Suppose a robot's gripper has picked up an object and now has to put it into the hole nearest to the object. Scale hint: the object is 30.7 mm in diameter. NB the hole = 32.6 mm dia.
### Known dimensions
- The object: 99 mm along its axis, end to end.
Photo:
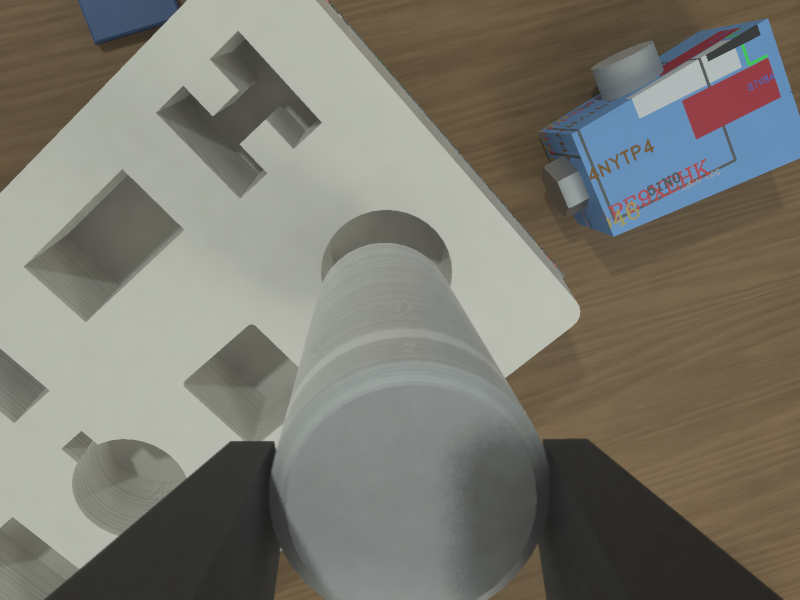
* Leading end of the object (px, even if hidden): (384, 308)
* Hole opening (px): (386, 273)
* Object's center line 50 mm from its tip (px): (393, 371)
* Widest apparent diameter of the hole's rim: 131 px
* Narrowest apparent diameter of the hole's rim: 123 px
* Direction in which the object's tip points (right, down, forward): [-0.05, -0.20, 0.98]
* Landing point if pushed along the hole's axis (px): (384, 281)

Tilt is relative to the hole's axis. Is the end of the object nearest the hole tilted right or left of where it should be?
left

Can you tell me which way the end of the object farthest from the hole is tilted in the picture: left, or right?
Right

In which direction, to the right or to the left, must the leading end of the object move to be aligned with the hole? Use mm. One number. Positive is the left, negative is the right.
0

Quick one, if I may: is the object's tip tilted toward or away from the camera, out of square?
Away

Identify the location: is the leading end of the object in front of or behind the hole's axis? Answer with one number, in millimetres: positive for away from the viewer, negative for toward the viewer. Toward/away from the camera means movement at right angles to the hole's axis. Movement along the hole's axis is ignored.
2

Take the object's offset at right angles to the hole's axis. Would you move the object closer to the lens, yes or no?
Yes
